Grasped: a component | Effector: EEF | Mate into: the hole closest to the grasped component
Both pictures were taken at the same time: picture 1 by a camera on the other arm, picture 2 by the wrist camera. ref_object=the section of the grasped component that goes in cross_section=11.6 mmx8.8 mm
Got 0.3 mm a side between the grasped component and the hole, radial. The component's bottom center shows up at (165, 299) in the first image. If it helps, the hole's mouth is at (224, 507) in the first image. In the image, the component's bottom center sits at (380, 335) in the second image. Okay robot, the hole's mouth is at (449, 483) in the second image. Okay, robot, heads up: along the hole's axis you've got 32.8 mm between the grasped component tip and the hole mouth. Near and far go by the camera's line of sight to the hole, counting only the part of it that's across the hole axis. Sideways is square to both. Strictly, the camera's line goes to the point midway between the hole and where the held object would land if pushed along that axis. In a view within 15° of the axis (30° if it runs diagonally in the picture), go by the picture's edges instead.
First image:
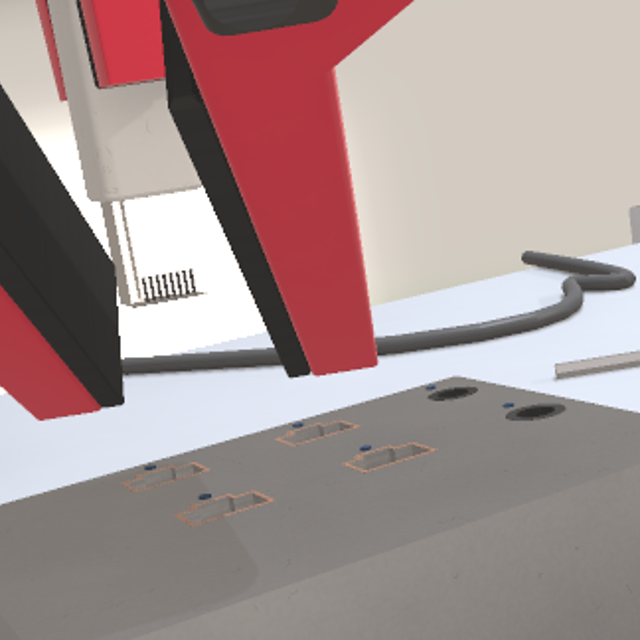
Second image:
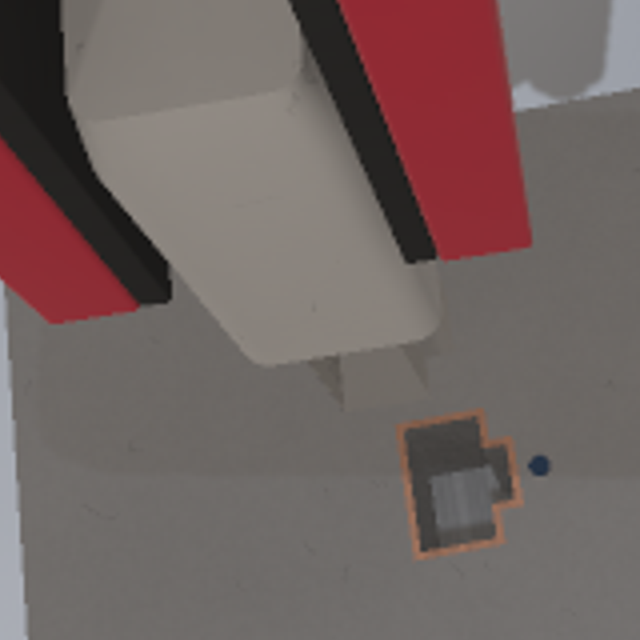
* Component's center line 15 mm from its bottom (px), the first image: (145, 195)
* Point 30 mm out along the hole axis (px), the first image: (182, 315)
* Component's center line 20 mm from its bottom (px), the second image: (319, 233)
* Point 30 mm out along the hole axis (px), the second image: (388, 370)
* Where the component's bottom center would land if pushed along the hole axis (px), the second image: (448, 464)
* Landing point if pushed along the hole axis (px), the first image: (212, 511)
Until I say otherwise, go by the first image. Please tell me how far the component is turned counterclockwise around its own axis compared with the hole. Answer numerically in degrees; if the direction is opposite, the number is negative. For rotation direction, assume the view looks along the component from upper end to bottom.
-2
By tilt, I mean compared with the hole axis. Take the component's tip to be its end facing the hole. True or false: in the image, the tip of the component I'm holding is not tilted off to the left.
False
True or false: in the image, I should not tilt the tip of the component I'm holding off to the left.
True
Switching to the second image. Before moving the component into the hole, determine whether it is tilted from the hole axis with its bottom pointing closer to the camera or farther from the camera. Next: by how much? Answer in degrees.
1° farther
